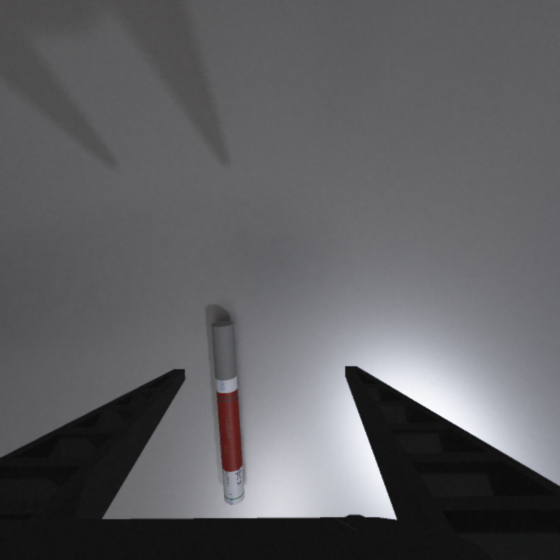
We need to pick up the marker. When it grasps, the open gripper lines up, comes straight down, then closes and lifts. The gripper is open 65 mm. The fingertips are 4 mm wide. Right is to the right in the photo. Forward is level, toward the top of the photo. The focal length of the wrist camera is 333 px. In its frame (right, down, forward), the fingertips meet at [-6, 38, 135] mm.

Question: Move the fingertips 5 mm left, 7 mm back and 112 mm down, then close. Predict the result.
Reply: A finger hits the marker on the way in.

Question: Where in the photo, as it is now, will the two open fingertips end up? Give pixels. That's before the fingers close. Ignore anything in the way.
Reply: [224, 320] and [311, 318]

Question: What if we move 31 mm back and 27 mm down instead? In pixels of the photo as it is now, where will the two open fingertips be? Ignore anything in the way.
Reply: [203, 411] and [334, 409]

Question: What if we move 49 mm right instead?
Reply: [306, 375] and [469, 372]

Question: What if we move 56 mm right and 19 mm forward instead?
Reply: [322, 330] and [488, 327]

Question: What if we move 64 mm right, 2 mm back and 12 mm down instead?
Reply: [338, 368] and [487, 365]
